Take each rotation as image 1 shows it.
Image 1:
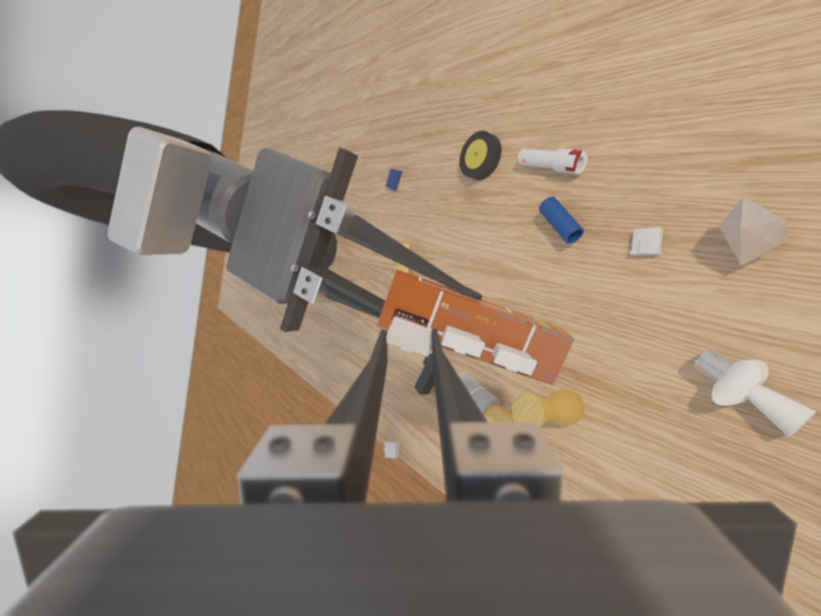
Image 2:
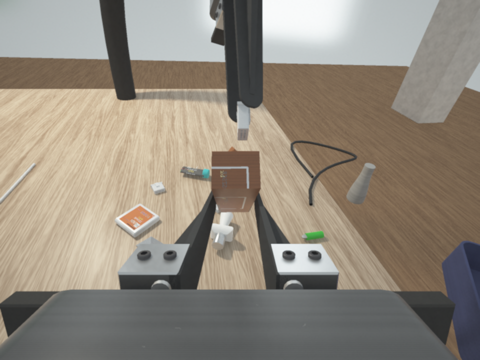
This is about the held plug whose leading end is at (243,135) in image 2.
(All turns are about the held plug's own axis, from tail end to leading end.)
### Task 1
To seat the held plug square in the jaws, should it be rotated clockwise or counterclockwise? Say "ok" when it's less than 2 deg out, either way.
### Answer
counterclockwise
